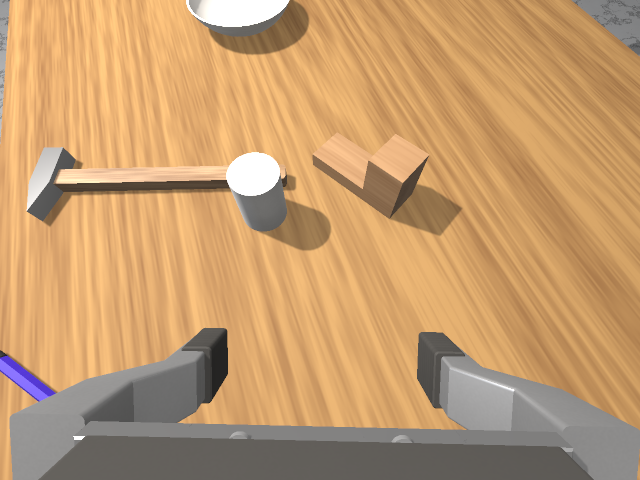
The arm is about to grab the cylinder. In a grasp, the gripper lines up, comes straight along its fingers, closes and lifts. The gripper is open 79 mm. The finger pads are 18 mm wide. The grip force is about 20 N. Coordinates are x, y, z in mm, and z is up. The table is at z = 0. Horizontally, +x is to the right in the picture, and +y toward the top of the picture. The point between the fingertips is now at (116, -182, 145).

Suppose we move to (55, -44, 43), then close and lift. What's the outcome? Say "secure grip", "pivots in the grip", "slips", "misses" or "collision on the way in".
secure grip
